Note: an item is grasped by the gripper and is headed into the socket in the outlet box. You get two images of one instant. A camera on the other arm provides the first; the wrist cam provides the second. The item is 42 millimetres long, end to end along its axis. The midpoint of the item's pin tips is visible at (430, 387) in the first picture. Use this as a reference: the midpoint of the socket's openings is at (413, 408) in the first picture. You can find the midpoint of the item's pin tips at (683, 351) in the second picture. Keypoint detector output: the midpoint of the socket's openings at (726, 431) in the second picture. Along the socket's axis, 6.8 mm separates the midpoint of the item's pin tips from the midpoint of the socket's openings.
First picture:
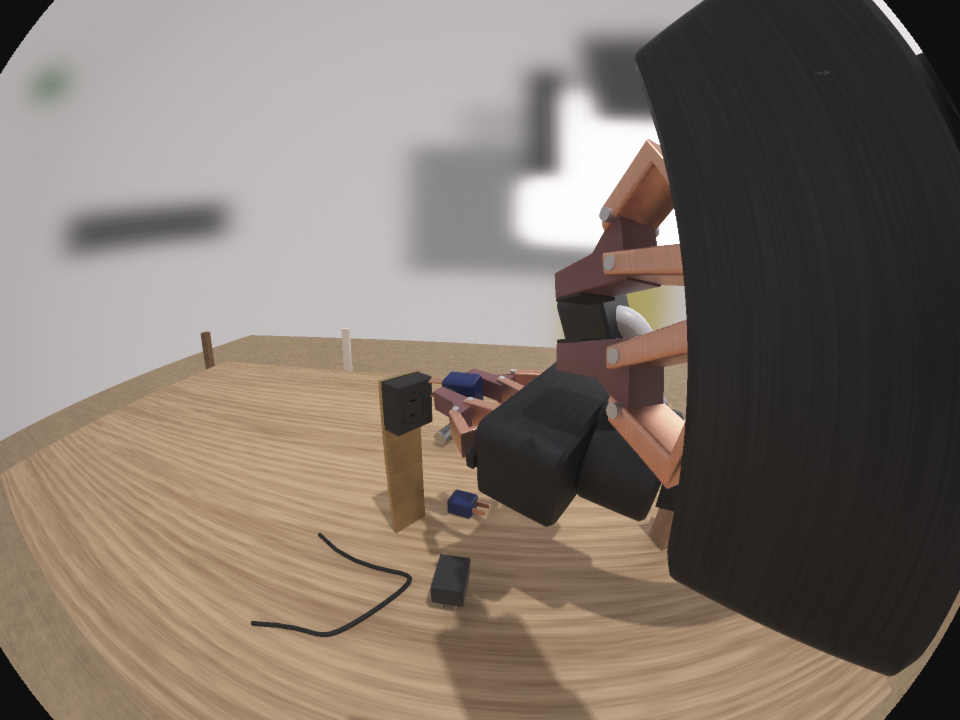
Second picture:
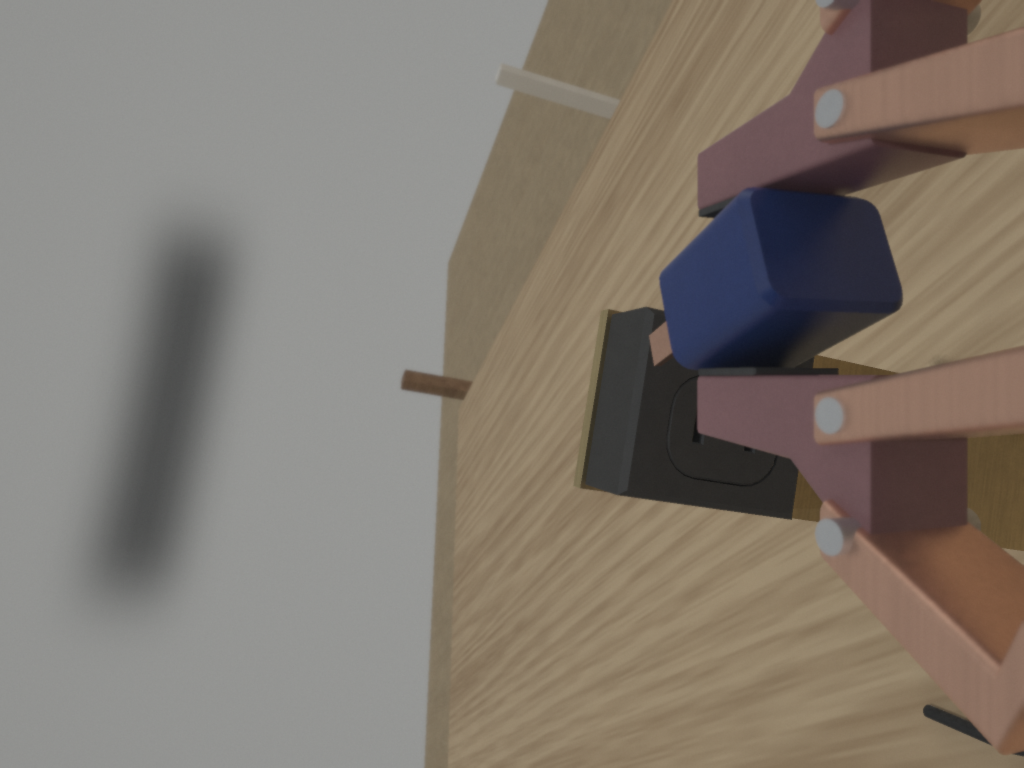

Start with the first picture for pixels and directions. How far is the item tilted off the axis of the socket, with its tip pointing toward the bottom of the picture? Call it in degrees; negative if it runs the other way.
12
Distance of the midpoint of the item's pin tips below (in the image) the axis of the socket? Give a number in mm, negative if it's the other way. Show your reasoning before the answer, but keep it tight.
Tip at (430, 387), socket at (413, 408)
Gap along the axis ≈ 6.8 mm
Pushed straight in, it lands at (425, 385)
Its miss has a component of 25.8 px toward the top of the picture
Scale that way ≈ 1.21 px/mm
Offset = 25.8 / 1.21 = 21.3 mm
Answer: -21.3
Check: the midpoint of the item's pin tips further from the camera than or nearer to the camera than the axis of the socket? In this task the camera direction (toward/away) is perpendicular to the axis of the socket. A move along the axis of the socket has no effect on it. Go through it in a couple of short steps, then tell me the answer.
The first picture: tip at (430, 387), socket at (413, 408)
The second picture: tip at (683, 351), socket at (726, 431)
Let g be the gap along the axis, d the offset away from the first picture's camera, and s the offset downward in the first picture
s ≈ -21.4 mm
In the first picture it looks 6.3 mm out along the axis: 0.72 g + 0.7 d + 0.04 s = 6.3
In the second picture it looks -14.7 mm across the axis (down is positive): -0.82 d + 0.57 s = -14.7
Solving: g = 7.0 mm, d = 3.1 mm
Answer: Further
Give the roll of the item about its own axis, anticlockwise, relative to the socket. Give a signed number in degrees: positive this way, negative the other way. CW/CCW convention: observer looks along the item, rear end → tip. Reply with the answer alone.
10
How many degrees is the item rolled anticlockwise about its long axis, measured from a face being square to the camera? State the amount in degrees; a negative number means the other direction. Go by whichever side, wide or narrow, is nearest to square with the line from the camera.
31
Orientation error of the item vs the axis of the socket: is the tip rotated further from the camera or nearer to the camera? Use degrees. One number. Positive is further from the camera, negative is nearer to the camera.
-15
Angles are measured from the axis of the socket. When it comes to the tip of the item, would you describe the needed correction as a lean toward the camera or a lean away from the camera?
Away
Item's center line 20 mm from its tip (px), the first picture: (453, 389)
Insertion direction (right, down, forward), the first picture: [-0.76, -0.19, 0.62]
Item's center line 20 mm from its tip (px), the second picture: (740, 309)
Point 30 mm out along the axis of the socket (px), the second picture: (826, 441)
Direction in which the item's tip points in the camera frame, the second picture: [-0.28, 0.33, 0.90]
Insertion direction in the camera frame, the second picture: [-0.28, 0.01, 0.96]
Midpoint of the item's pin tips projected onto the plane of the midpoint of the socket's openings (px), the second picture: (665, 353)
